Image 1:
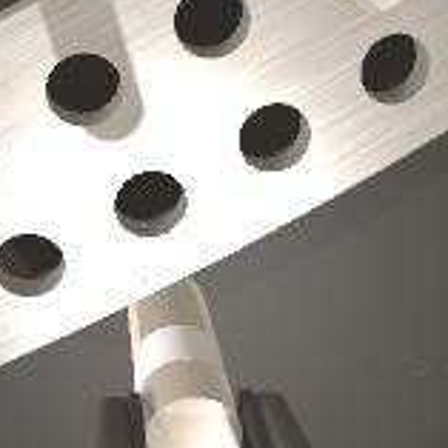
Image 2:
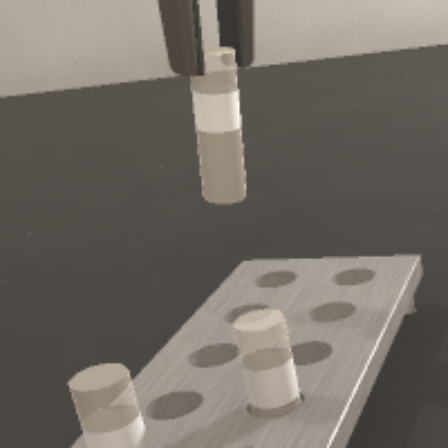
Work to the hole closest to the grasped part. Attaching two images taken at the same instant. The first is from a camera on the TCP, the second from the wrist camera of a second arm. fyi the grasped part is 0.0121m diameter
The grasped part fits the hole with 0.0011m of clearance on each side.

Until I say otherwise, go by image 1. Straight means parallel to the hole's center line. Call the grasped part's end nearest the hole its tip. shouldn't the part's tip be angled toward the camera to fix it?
yes

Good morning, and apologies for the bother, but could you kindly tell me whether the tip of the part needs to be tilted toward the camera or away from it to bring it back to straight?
Toward

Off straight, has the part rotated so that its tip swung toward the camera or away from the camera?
Away from the camera

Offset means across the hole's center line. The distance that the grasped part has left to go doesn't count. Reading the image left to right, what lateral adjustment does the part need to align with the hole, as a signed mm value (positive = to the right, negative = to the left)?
+1.9 mm

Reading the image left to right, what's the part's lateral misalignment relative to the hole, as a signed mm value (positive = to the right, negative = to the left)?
-1.9 mm

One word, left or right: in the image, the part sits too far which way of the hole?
left
